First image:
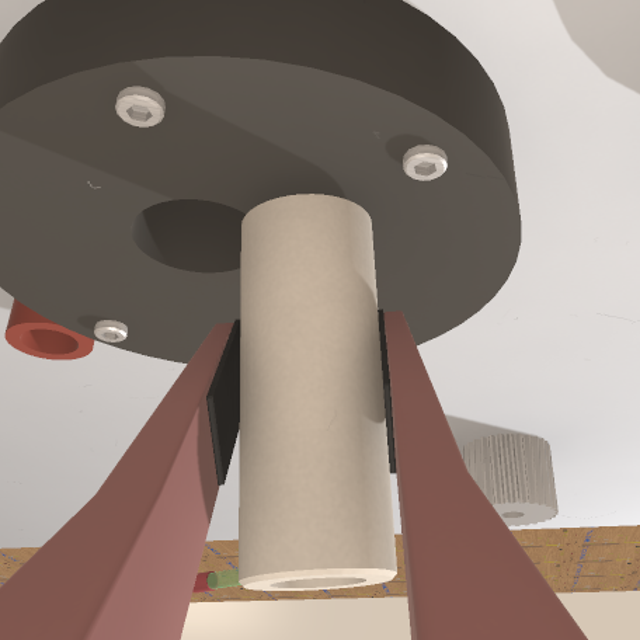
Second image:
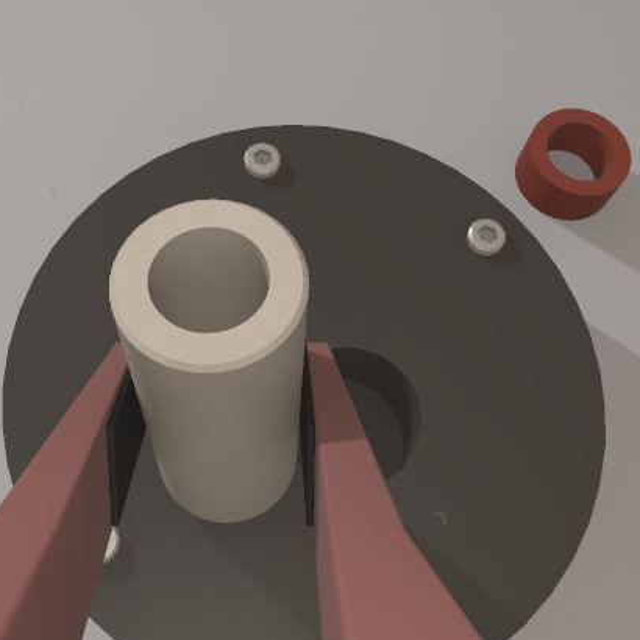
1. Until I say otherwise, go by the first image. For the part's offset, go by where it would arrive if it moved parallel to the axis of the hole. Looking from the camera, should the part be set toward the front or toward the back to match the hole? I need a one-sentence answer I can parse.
It should be set toward the back.
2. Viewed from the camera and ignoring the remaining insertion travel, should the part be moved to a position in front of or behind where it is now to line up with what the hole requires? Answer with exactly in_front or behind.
behind
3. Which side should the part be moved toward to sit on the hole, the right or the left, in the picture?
left
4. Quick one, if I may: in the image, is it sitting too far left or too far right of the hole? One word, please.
right
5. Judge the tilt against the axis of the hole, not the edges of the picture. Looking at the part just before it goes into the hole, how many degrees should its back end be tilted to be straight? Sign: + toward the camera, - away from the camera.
+5°
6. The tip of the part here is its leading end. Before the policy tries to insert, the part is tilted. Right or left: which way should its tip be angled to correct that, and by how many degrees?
Right, 4 degrees
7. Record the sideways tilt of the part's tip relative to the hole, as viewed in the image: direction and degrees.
Left, 4°
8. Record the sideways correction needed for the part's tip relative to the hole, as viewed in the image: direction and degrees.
Right, 4°
